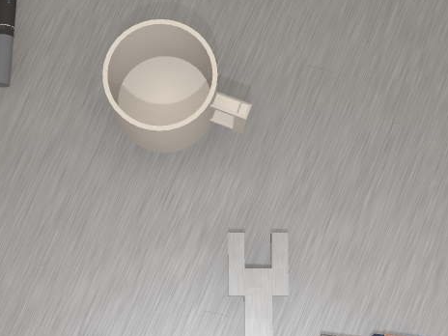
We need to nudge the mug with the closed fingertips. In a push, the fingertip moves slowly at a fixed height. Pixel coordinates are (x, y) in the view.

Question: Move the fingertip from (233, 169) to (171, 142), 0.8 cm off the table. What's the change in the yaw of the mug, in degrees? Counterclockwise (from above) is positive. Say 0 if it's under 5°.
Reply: -26
